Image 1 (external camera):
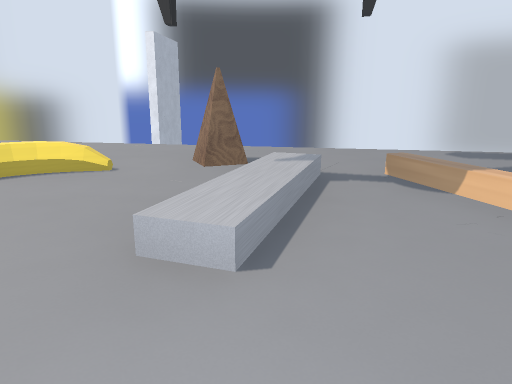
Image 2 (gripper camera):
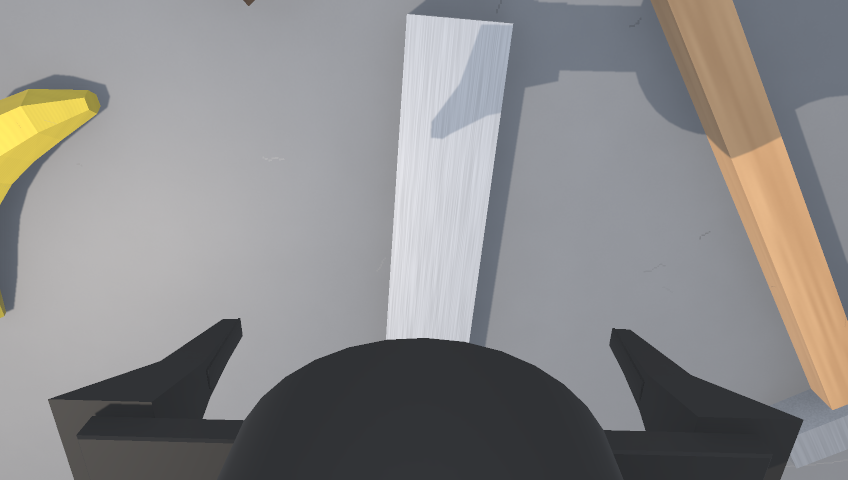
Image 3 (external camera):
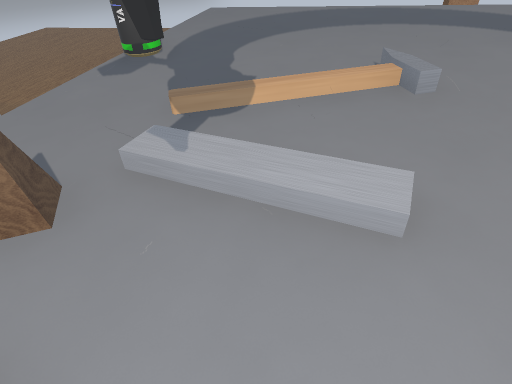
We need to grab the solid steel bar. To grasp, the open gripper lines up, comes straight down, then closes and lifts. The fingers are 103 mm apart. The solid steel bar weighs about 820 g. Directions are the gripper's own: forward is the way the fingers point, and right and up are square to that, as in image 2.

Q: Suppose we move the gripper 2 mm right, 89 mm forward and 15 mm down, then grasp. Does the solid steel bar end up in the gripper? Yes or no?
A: Yes

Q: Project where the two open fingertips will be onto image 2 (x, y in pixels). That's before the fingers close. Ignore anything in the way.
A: [317, 245] and [549, 251]

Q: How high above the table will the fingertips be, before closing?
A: 7 mm
